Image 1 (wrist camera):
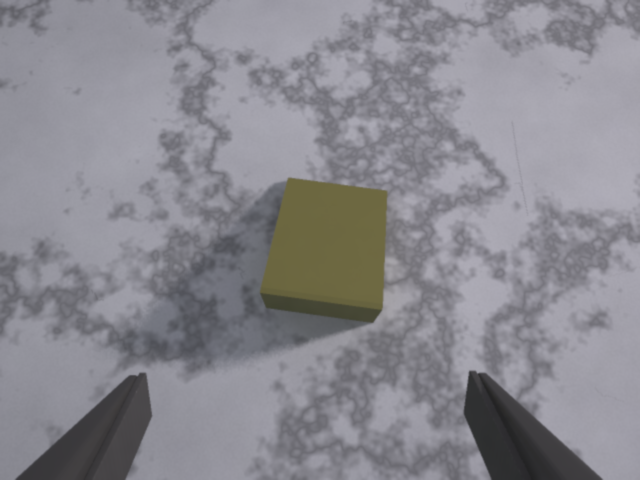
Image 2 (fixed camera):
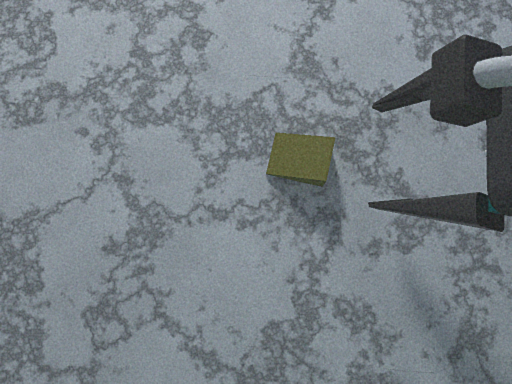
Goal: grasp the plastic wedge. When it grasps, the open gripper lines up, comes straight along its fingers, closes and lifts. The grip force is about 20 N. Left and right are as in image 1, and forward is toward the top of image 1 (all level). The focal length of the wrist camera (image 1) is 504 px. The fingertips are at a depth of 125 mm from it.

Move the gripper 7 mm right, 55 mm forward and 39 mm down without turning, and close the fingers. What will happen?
It slips out as the fingers close.

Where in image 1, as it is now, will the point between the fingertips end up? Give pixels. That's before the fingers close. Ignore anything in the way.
(330, 235)
